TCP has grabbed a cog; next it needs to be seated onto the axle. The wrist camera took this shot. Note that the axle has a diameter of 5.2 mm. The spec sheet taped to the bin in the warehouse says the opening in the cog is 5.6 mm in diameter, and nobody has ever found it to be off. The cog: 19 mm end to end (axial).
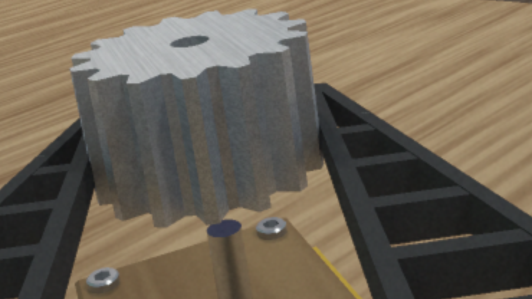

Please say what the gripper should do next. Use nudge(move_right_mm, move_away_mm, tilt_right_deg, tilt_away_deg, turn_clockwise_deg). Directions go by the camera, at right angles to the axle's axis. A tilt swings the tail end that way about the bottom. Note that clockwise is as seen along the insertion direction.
nudge(0.5, 0.3, 0, 0, 0)

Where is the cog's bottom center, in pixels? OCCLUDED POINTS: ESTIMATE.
(210, 169)

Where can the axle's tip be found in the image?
(223, 228)

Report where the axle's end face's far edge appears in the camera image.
(222, 219)

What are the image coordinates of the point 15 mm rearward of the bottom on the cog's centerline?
(194, 71)

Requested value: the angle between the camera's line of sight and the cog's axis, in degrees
66 deg

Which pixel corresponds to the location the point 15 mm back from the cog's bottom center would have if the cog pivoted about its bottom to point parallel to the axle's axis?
(194, 71)

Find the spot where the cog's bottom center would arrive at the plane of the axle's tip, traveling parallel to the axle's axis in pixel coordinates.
(220, 229)
